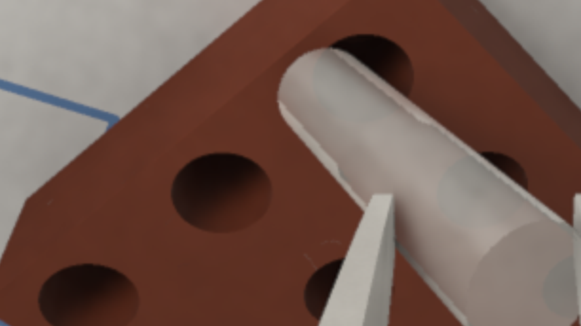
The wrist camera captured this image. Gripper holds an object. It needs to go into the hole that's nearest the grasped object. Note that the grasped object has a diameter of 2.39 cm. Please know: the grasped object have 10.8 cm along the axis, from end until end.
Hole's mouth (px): (363, 79)
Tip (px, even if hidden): (322, 91)
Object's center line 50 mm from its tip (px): (396, 161)
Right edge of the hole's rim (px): (413, 74)
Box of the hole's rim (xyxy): [312, 34, 413, 121]
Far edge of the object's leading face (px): (328, 129)
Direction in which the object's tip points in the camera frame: [-0.46, -0.24, 0.86]
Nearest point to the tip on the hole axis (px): (364, 89)
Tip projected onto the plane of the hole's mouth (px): (322, 80)
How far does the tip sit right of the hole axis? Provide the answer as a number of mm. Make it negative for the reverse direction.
-10.9
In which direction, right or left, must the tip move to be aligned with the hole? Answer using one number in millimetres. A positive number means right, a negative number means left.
10.9
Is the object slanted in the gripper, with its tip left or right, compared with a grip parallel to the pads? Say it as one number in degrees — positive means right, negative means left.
-27.4
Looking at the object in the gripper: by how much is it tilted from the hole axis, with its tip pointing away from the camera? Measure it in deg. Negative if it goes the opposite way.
9.8
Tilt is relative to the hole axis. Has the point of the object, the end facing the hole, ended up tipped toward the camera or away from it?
Away from it
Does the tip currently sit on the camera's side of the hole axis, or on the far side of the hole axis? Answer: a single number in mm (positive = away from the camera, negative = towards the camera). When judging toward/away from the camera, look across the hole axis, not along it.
-0.6
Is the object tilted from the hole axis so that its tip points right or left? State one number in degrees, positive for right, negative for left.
-17.7
